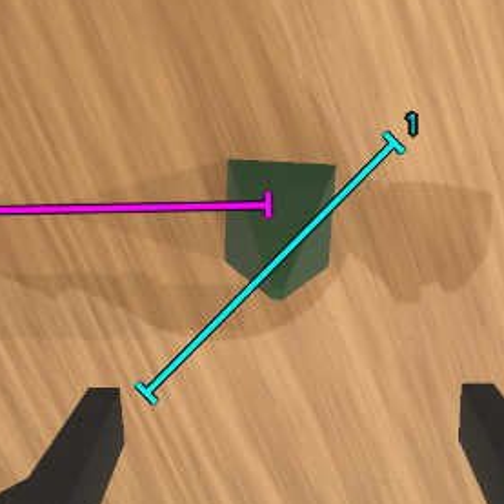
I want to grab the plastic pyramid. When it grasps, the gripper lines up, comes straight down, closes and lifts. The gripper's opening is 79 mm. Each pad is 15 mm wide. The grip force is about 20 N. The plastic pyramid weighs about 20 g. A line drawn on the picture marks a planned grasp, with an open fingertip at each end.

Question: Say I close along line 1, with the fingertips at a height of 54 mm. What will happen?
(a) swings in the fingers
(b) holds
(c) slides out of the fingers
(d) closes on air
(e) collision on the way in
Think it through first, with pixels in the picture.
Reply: Open fingertips: [146, 393] and [394, 142]
Way in: clear.
The fingers overlap it by 3 mm from their tips.
Width at the pads: 5 mm
Once gripped, the pads press on it about 20° from head-on.
Weight: about 20 g
Center of mass: [278, 229], 0 mm horizontally from the middle of where it's gripped
The pads can hold that.
Answer: b
